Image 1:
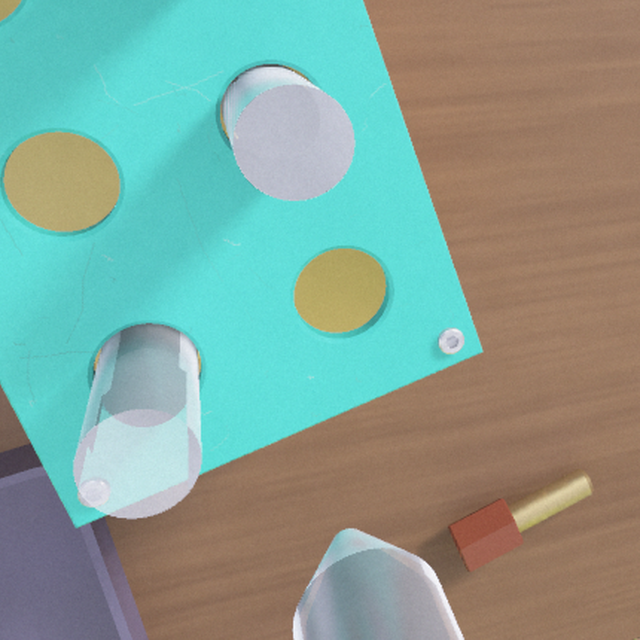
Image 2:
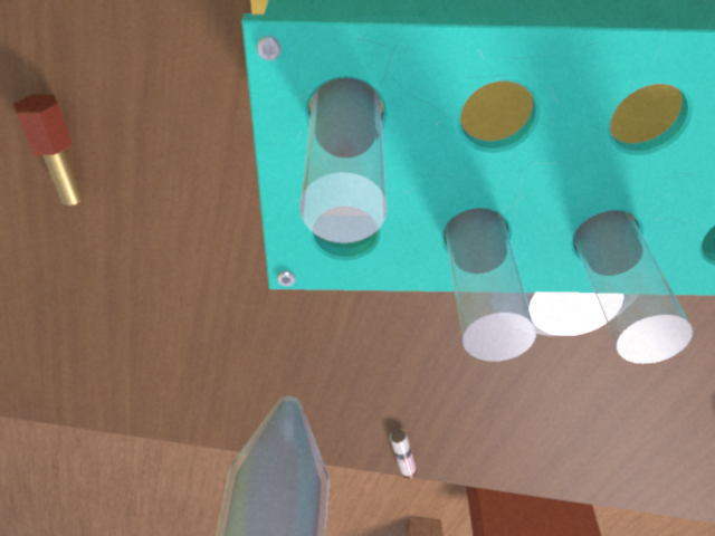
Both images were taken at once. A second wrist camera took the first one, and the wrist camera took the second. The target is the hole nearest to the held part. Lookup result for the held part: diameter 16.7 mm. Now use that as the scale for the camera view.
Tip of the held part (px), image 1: (348, 543)
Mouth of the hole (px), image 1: (343, 295)
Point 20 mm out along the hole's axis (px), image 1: (360, 327)
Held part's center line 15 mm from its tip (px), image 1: (369, 615)
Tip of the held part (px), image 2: (289, 403)
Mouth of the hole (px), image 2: (345, 234)
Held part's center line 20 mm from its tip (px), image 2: (275, 505)
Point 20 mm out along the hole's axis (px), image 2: (343, 284)
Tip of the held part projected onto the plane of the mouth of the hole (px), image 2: (309, 195)
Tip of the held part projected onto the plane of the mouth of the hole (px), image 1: (295, 365)
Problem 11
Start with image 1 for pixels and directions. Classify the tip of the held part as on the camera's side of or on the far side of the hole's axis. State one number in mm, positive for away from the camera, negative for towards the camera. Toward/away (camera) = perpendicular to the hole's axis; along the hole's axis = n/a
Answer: 9.3
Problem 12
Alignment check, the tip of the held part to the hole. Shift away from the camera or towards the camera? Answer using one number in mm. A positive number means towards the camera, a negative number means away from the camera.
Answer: 9.3
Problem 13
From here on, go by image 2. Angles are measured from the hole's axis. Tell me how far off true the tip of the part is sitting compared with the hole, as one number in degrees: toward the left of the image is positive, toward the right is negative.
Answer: -1.9°
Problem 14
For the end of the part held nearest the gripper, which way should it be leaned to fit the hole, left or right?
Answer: right
